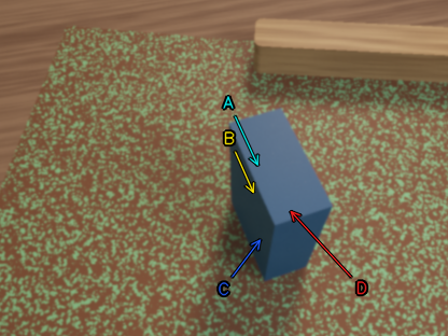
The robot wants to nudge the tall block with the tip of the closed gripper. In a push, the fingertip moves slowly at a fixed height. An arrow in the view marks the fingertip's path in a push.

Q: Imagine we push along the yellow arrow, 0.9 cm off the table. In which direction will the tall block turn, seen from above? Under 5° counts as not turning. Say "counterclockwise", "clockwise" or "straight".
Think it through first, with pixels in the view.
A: The push goes from (235, 151) to (253, 192).
In the view, it goes mostly down.
The center of mass is at (272, 203). Projected to the push's height, it's at (268, 225).
The push's line passes through the center of mass.
Pushing down, through the center of mass, slides it with almost no turn.
Answer: straight
